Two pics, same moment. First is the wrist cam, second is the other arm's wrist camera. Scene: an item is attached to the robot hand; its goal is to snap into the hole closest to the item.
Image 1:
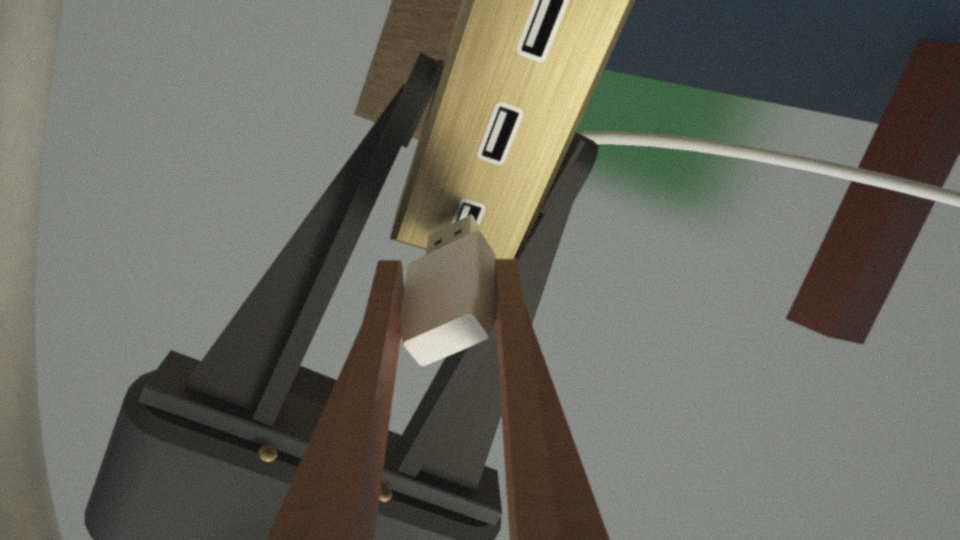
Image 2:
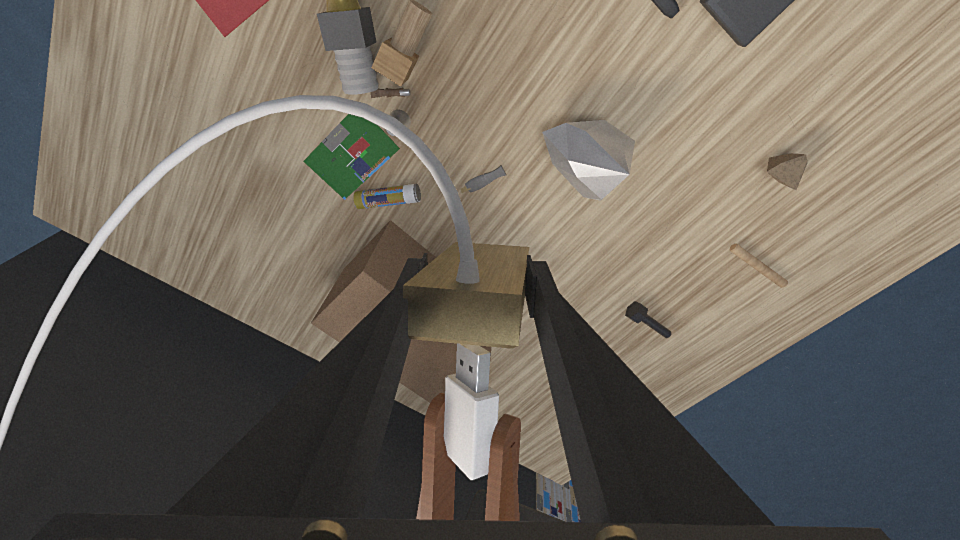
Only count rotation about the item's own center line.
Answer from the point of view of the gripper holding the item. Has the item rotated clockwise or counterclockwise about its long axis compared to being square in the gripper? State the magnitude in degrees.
29° counterclockwise

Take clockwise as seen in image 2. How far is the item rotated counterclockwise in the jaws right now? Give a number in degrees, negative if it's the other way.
-29

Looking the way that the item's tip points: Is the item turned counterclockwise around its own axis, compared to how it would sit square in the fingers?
Yes

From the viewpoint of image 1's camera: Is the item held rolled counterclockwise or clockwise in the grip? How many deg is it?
29° counterclockwise
